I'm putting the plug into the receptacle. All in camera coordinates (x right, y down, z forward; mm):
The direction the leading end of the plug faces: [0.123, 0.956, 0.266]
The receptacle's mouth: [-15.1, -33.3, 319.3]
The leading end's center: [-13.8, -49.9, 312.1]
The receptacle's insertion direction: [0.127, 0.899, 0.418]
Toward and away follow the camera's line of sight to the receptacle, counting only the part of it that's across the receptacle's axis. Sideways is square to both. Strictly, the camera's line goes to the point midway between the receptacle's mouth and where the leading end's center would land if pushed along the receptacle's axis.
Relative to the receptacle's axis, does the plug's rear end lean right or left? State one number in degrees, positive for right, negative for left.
1
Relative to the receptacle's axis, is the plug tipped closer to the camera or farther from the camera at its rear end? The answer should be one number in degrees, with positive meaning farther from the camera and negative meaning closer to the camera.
9
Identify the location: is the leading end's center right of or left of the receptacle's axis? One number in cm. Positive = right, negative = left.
0.36
